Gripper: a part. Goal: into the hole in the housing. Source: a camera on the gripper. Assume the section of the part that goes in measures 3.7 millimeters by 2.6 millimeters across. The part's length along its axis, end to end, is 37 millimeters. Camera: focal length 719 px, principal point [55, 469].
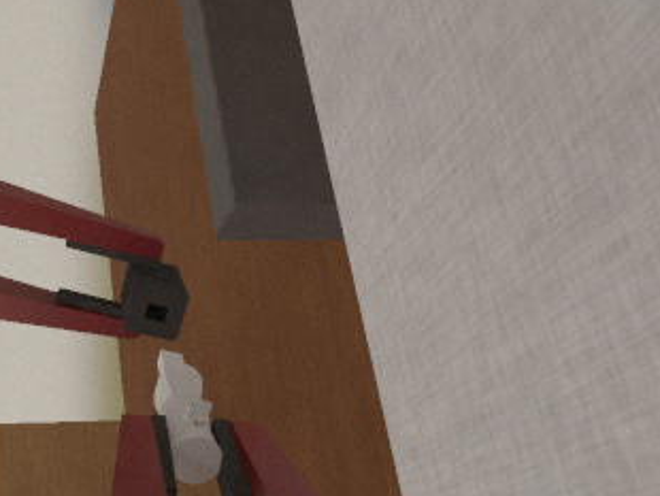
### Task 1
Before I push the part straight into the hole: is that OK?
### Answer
Yes. It's lined up and straight, so slide it straight in.
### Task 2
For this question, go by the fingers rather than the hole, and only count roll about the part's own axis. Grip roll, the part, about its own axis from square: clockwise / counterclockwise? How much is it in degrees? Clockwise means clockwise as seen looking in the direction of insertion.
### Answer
Hard to tell from this view: somewhere between 14° clockwise and 16° counterclockwise. A closer look or another angle would help.
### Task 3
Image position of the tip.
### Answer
[169, 358]
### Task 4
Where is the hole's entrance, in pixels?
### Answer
[156, 312]
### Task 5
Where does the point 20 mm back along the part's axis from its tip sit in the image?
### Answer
[181, 407]
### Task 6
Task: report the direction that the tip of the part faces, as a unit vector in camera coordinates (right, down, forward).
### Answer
[0.04, -0.50, 0.86]
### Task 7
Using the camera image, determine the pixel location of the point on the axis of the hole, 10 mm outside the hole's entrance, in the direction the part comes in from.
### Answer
[160, 328]
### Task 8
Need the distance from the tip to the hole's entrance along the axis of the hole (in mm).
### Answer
26
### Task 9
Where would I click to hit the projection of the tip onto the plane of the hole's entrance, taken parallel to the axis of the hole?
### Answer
[156, 312]
